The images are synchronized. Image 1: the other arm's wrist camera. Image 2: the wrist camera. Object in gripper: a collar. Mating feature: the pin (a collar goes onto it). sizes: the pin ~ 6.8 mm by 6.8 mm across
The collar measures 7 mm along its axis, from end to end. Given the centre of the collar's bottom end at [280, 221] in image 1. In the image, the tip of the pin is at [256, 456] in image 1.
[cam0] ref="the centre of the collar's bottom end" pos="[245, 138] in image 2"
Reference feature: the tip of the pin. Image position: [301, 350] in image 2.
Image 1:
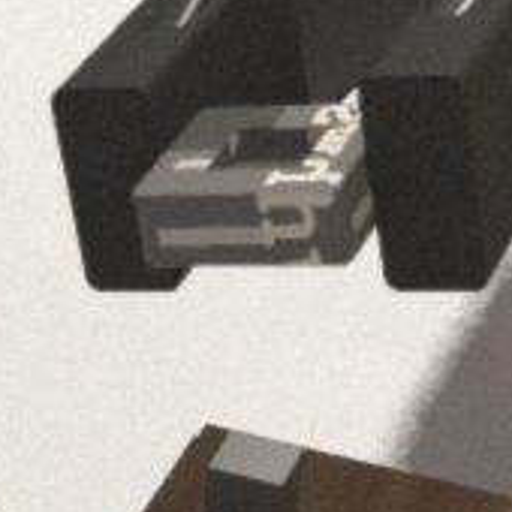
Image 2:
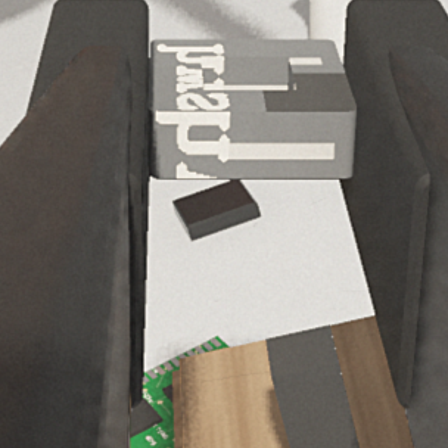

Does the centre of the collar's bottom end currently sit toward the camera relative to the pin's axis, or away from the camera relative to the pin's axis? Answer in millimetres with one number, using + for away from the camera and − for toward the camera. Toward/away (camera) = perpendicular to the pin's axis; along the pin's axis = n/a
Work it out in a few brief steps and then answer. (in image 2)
Image 2: bottom at [245, 138], pin at [301, 350]
Image 1: bottom at [280, 221], pin at [256, 456]
Let g be the gap along the axis, d the offset away from image 2's camera, and s the offset to the right in image 2
s ≈ -0.1 mm
In image 2 it looks 20.3 mm out along the axis: 0.82 g + 0.57 d = 20.3
In image 1 it looks 20.0 mm out along the axis: 0.85 g - 0.52 d + 0.11 s = 20.0
Solving: g = 24.1 mm, d = 0.9 mm
So: 0.9
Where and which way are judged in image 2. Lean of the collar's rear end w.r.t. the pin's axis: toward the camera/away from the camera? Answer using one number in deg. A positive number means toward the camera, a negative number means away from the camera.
0
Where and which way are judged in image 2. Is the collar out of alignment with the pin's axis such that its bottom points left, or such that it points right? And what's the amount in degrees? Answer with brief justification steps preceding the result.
Bottom at [245, 138]
10 mm back along its center line: [248, 39]
If it were straight, that would be at [220, 42]
The difference has a component of 27.4 px right
At about 10.96 px/mm, that's 27.4 / 10.96 = 2.5 mm
Its rear end leans asin(2.5 / 10) = 14° that way, so its bottom points left
So: 14° left
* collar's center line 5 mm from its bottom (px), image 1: [271, 166]
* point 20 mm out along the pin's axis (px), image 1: [277, 259]
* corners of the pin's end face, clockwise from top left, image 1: [231, 429], [304, 447], [281, 484], [207, 466]
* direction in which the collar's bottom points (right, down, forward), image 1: [0.20, 0.87, 0.46]
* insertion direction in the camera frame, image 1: [-0.04, 0.84, 0.54]
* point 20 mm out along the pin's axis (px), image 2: [257, 180]
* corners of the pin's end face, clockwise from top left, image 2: [265, 338], [329, 324], [338, 362], [271, 377]
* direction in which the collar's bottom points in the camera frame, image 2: [0.00, 0.92, 0.40]
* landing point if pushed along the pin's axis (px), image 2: [298, 345]
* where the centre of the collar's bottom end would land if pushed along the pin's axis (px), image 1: [254, 462]
